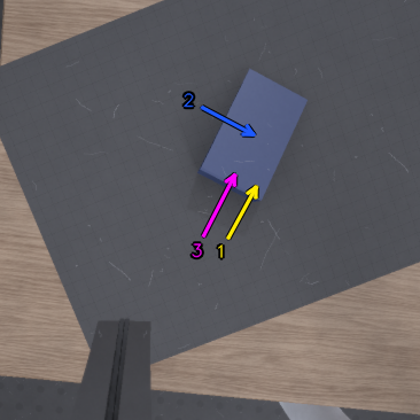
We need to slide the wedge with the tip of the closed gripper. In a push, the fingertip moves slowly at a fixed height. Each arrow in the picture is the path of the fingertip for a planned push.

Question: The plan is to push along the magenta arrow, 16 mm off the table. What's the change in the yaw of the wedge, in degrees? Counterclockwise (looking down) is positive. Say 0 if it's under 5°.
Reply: 0
